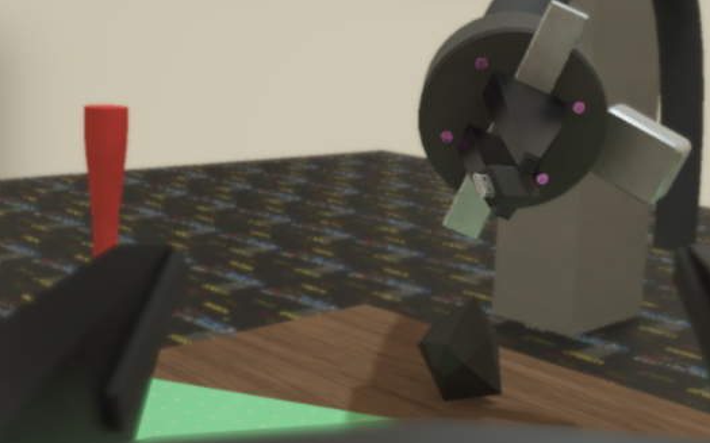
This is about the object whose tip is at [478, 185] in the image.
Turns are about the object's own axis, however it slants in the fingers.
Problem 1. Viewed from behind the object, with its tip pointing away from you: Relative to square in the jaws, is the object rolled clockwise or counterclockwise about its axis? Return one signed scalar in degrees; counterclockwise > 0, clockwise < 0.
+32
